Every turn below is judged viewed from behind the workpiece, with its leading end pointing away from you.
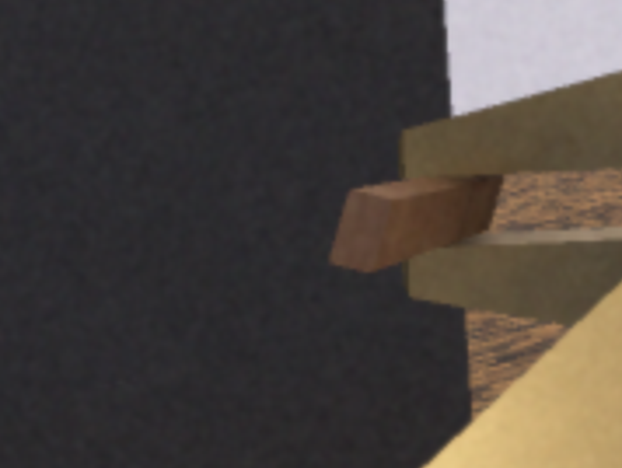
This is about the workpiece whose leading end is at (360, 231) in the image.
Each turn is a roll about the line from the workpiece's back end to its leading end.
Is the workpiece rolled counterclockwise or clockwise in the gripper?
counterclockwise
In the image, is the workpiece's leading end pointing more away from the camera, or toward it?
toward
